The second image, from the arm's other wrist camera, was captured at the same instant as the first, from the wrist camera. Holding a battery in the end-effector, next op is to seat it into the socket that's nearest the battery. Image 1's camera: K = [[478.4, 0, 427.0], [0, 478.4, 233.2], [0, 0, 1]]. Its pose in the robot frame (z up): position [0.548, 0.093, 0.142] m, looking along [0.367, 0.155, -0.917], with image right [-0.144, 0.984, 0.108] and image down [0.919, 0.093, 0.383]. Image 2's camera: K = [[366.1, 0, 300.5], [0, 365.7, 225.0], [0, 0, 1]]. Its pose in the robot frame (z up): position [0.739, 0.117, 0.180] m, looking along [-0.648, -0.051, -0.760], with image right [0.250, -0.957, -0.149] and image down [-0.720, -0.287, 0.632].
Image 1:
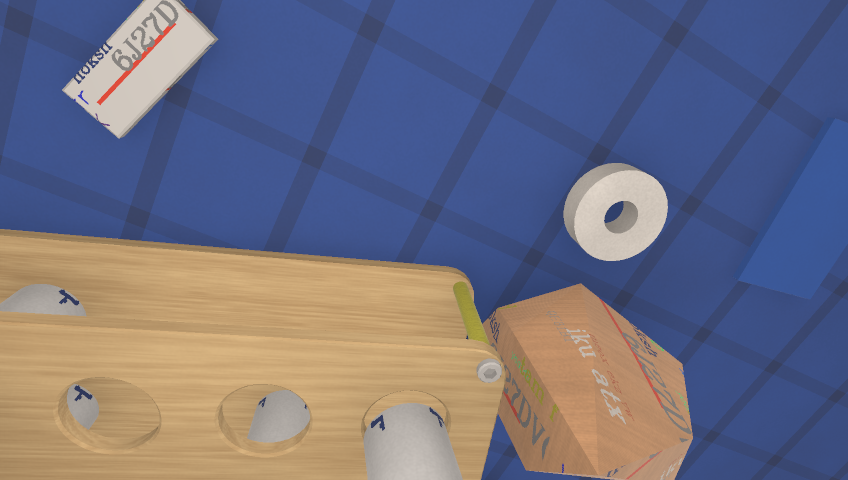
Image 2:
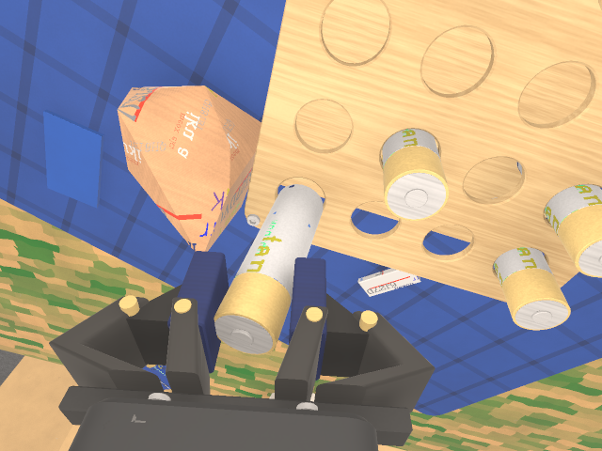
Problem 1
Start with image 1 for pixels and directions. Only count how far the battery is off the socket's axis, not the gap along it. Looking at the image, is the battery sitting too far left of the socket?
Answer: Yes

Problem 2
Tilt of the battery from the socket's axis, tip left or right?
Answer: left

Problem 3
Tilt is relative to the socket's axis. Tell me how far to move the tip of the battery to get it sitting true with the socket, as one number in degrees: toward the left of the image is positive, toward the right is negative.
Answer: -5.8°

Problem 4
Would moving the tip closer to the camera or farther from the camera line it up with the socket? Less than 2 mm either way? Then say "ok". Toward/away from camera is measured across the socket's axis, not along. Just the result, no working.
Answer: ok

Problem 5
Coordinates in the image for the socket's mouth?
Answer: x=406, y=426

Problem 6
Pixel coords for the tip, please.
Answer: x=404, y=435

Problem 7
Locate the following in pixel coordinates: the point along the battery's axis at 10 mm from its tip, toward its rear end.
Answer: x=411, y=466

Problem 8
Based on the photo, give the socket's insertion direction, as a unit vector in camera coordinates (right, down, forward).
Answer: [-0.11, -0.38, 0.92]

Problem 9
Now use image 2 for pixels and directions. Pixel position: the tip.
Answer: x=300, y=203

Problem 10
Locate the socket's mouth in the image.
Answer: x=300, y=199

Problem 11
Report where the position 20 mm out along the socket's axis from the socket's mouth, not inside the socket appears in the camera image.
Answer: x=292, y=227

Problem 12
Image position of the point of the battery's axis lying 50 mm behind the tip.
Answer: x=264, y=286

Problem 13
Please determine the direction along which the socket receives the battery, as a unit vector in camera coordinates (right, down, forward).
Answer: [0.15, -0.63, 0.76]

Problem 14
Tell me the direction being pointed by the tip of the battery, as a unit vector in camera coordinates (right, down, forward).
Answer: [0.25, -0.62, 0.75]

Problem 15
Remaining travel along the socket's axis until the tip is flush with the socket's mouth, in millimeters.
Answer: 3.0 mm

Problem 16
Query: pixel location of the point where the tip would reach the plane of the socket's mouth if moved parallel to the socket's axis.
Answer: x=301, y=199

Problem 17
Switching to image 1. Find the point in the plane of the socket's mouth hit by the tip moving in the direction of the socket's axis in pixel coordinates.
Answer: x=403, y=426
